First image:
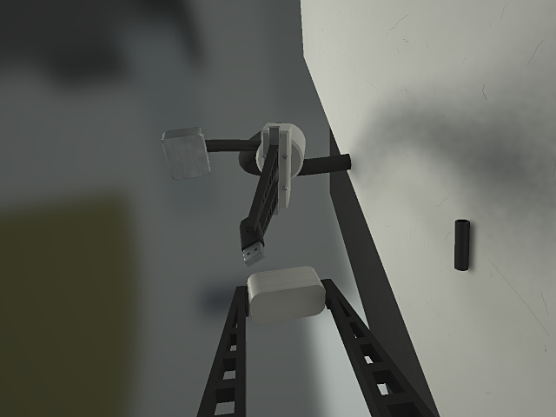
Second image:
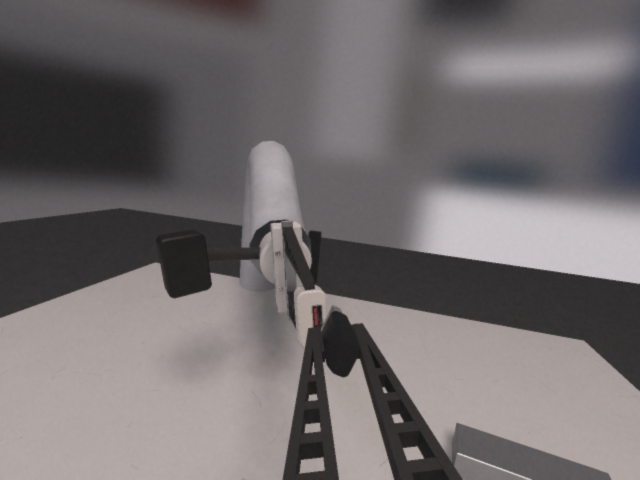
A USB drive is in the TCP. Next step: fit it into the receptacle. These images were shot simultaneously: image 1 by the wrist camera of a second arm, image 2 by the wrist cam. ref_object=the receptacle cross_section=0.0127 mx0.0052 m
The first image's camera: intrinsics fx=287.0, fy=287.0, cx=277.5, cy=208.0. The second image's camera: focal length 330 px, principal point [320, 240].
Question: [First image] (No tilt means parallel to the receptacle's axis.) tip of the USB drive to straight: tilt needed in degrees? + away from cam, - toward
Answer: -6°

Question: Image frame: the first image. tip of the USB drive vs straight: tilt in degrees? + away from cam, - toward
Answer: +6°

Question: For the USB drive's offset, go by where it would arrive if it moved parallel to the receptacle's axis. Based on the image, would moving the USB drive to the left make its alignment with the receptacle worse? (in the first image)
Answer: Yes

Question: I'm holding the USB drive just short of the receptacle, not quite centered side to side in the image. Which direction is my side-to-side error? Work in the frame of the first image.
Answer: Leftward.

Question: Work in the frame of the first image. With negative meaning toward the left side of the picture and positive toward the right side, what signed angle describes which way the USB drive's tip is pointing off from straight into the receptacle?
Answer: -3°

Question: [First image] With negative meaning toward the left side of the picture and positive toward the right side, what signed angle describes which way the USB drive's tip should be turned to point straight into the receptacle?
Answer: +3°
